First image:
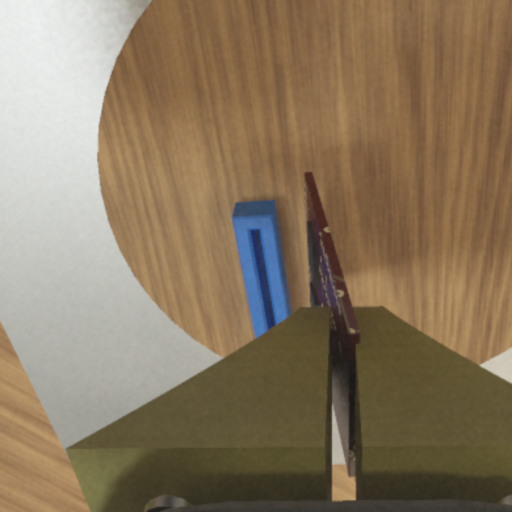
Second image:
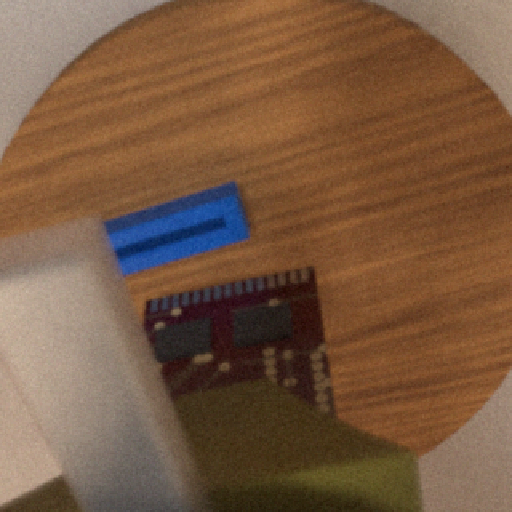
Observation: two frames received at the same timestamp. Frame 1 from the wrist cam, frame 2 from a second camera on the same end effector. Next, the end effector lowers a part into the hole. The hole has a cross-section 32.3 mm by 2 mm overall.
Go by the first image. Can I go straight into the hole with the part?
No. Swing the part's rear end 10° left, pivoting on its tip. Twist it 3° counterclockwise, as seen from its rear end. Shift the part 9 mm left and 15 mm farther from the camera. Then push it straight in.
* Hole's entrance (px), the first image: (265,293)
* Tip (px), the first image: (310,241)
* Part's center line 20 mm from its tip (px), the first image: (325,298)
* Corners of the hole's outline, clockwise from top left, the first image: (249,231), (259,230), (279,348), (270,348)
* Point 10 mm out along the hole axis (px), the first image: (261,321)
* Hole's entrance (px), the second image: (139,249)
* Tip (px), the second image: (228,286)
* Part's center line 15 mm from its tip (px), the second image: (229,341)
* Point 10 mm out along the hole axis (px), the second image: (133,276)
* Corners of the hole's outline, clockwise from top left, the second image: (55,269), (223,218), (226,228), (60,278)
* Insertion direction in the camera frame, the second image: [0.00, -0.61, 0.79]
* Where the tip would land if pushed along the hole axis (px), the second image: (228,284)
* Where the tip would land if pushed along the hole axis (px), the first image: (311,239)
